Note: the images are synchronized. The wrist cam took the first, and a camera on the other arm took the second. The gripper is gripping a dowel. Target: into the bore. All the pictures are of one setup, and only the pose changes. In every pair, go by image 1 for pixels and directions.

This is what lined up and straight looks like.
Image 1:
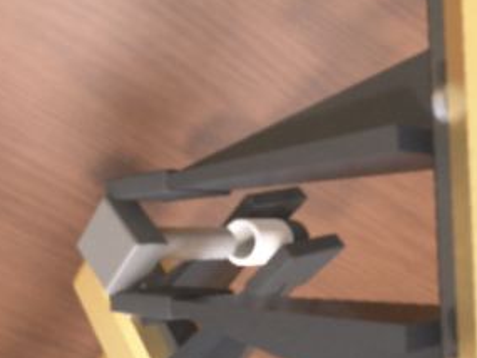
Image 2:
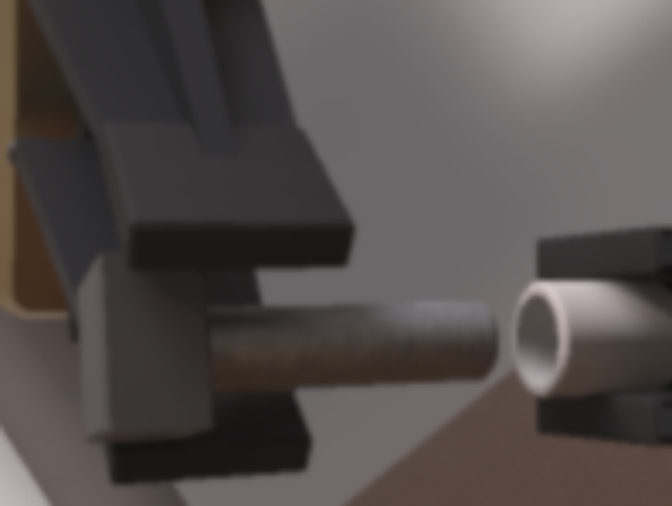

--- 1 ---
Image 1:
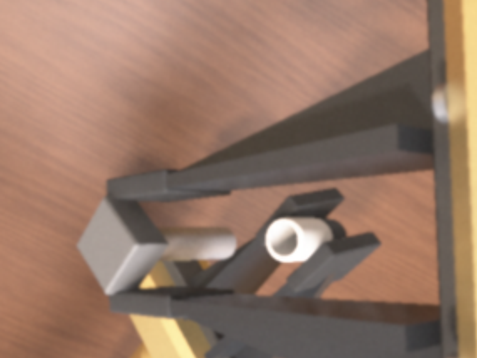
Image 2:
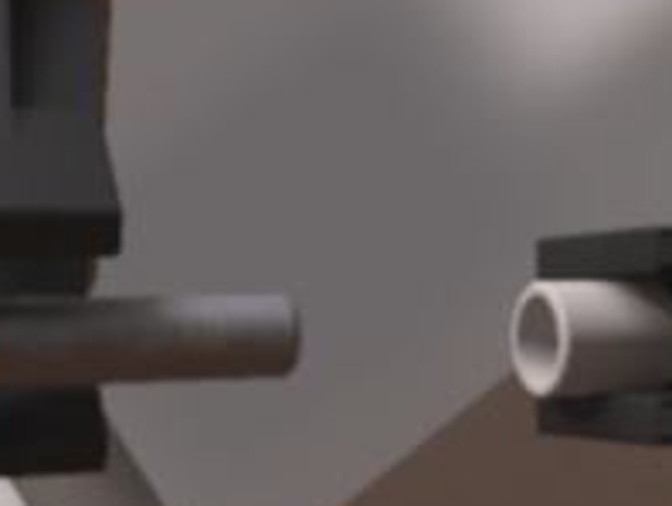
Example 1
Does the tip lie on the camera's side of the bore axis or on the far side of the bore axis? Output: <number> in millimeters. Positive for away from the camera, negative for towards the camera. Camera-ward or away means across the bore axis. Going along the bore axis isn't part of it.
-1.8

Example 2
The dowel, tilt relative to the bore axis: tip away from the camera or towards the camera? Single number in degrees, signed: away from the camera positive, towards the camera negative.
1

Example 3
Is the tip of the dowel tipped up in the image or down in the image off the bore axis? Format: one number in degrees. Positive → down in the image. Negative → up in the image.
0

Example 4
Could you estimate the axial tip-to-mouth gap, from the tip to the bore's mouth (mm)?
27.1
